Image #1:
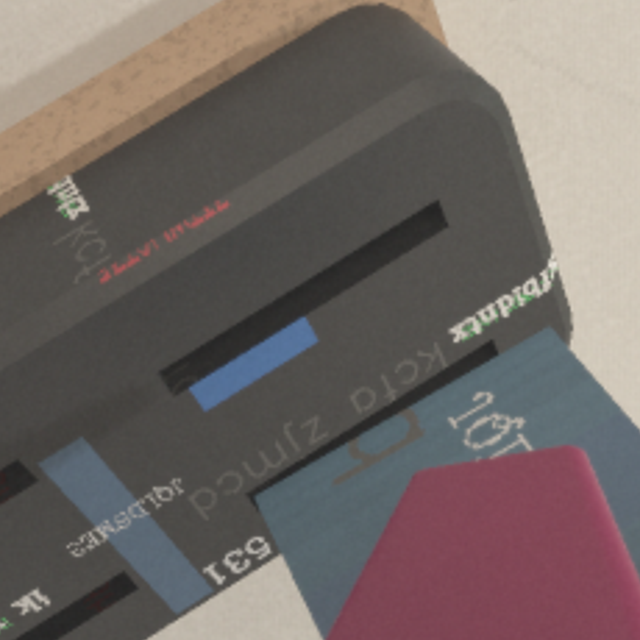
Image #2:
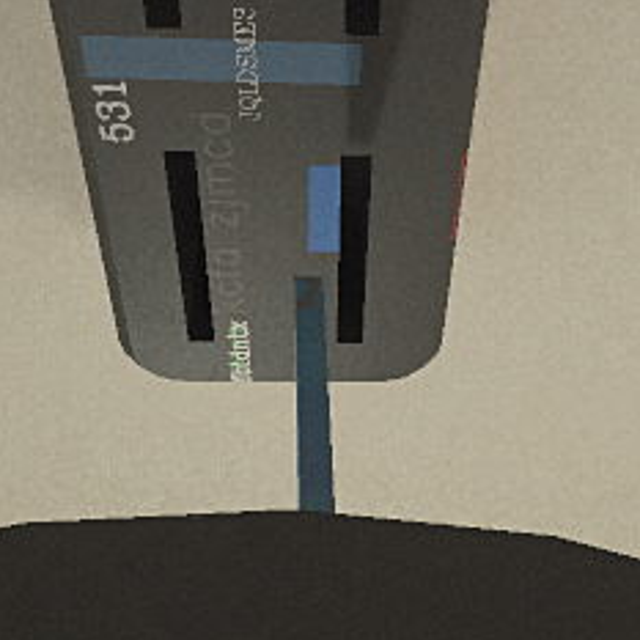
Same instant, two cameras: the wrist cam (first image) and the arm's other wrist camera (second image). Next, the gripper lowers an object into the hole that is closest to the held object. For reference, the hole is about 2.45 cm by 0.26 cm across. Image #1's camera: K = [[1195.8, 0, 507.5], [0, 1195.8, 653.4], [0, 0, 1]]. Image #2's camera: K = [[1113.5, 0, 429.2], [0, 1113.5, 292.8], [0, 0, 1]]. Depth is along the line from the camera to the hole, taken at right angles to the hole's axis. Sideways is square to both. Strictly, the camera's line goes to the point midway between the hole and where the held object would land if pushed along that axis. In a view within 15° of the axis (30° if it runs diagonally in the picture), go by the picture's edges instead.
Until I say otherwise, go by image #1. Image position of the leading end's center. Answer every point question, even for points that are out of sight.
[406, 419]
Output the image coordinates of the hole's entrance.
[305, 298]
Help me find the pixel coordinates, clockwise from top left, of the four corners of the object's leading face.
[253, 495], [548, 324], [556, 346], [266, 514]
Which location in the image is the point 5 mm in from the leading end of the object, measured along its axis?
[433, 460]
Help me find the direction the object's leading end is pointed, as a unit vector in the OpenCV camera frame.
[-0.41, -0.67, 0.61]
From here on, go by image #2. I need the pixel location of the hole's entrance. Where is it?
[352, 257]
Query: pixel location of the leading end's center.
[308, 377]
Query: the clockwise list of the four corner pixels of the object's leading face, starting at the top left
[294, 274], [322, 273], [320, 463], [297, 463]
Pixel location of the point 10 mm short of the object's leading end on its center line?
[312, 477]
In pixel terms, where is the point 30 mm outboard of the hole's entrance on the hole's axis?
[356, 560]
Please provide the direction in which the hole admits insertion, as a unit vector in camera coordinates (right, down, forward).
[-0.05, -0.75, 0.66]
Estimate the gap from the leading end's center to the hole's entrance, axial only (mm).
12.8 mm
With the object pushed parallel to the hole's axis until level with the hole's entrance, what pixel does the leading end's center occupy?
[311, 264]
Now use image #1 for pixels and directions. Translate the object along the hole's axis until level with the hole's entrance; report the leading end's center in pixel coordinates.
[336, 328]
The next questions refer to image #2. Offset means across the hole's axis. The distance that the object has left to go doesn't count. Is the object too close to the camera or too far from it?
Too far
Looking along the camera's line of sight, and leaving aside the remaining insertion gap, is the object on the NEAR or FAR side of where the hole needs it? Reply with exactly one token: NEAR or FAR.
FAR
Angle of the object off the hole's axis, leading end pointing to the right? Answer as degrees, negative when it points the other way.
-3
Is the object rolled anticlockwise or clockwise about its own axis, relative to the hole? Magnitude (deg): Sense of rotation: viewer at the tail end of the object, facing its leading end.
0°
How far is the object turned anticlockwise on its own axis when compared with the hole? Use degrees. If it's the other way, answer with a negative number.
0
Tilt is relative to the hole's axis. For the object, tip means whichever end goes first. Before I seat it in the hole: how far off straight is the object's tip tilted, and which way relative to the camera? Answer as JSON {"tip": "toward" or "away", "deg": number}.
{"tip": "away", "deg": 3}
